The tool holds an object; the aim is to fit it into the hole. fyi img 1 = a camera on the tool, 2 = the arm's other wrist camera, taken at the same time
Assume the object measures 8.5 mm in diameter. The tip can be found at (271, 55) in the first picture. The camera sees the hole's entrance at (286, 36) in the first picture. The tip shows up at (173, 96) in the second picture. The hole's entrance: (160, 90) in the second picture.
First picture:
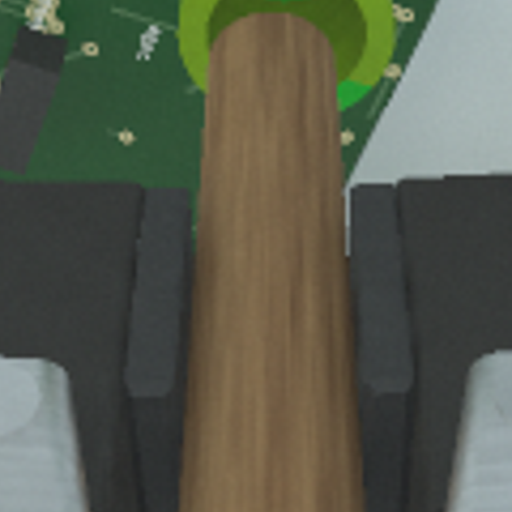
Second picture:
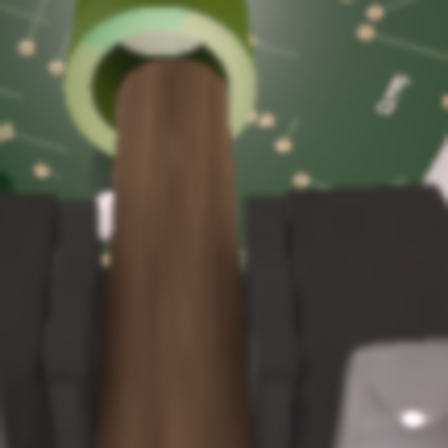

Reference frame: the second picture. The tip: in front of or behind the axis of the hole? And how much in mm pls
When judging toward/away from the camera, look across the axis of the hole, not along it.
0.5 mm in front
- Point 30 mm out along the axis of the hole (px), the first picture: (291, 352)
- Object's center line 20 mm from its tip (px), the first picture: (271, 252)
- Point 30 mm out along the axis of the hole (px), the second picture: (155, 375)
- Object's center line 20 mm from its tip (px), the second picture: (173, 274)
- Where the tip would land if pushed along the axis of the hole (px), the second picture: (173, 84)
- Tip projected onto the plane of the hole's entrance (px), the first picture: (271, 42)
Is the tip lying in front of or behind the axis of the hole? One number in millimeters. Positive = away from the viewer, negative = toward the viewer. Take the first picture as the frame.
0.5
